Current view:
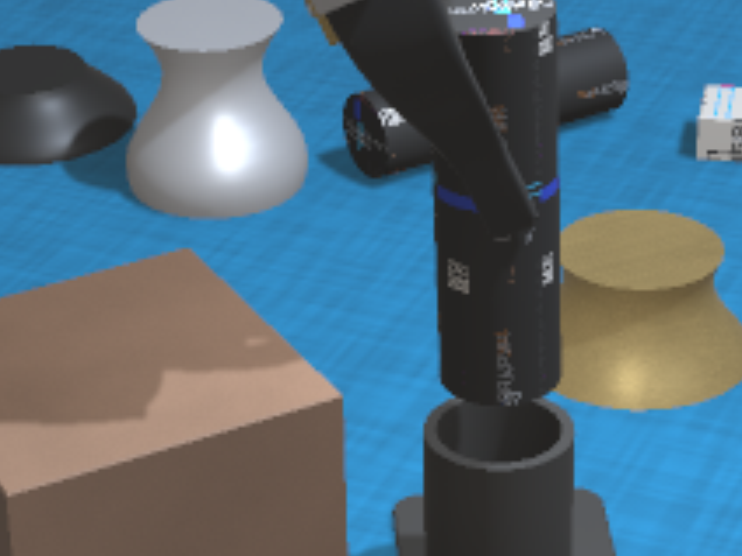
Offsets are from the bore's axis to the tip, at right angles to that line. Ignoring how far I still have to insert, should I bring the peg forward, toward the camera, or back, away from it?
I should bring it back.
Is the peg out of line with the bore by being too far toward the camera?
Yes
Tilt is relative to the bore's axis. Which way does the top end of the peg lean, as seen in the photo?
Left
